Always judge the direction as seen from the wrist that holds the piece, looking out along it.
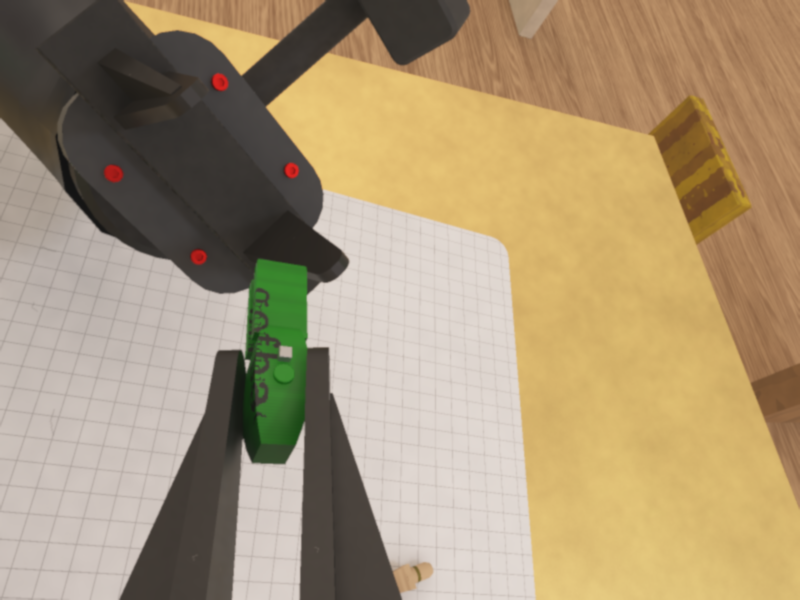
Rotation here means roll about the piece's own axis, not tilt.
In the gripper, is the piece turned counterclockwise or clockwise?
Clockwise
